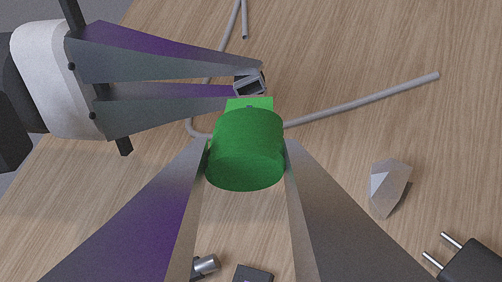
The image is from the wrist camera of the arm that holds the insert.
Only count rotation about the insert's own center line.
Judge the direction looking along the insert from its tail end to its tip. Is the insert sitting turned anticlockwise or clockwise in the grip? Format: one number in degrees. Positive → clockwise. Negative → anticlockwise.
-6
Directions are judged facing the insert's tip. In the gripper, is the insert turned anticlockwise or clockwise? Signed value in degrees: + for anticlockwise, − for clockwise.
-6
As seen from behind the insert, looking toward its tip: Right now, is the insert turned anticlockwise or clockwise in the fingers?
anticlockwise
